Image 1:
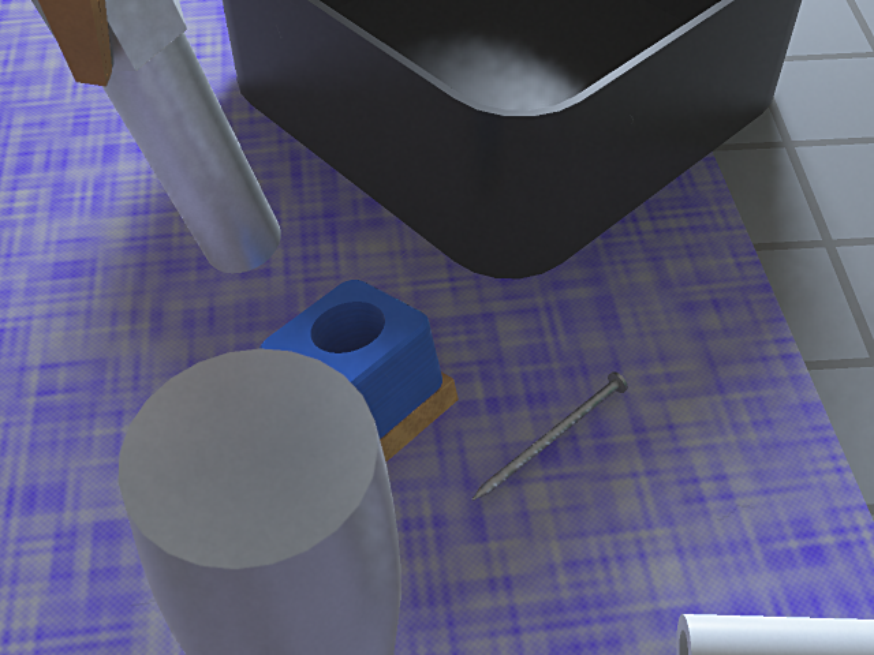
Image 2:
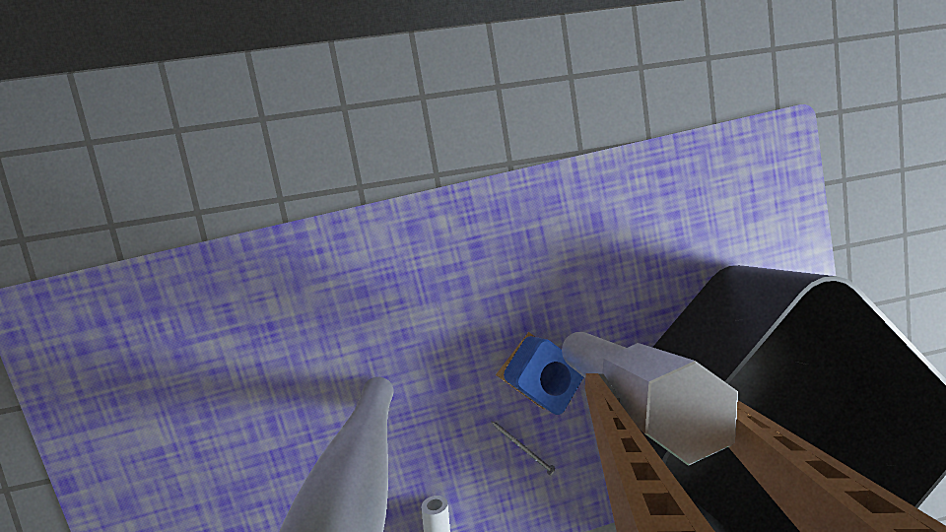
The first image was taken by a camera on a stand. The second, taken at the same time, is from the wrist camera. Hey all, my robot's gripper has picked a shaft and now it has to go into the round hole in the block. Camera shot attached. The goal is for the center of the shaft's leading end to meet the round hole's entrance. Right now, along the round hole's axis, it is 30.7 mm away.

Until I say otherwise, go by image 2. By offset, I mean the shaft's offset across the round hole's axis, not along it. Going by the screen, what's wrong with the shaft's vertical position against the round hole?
It's high
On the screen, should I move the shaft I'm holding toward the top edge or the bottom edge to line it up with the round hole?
bottom
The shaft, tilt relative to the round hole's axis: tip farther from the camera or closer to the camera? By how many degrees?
farther, 14 deg
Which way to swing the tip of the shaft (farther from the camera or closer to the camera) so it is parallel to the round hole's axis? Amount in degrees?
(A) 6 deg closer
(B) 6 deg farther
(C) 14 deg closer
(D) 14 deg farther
C
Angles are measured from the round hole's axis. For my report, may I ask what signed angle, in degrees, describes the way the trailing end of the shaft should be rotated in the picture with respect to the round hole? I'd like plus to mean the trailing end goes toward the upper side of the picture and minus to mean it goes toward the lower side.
+6°
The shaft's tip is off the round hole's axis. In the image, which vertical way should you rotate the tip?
Down
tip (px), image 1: (242, 241)
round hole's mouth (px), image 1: (347, 326)
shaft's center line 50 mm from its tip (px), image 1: (166, 101)
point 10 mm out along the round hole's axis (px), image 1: (339, 298)
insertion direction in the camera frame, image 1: [0.17, 0.74, 0.65]
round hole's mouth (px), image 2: (555, 378)
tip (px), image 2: (580, 350)
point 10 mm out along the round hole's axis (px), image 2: (563, 382)
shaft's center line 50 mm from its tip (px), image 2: (614, 369)
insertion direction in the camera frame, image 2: [-0.25, 0.09, 0.96]
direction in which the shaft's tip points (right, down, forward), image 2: [0.01, 0.07, 1.00]
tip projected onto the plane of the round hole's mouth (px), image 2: (554, 344)
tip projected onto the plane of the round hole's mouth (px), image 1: (275, 329)
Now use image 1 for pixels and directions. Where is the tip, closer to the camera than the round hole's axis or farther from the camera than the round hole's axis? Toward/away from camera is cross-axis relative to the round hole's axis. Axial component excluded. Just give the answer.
farther
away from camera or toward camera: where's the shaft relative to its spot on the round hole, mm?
away from camera, 8.9 mm
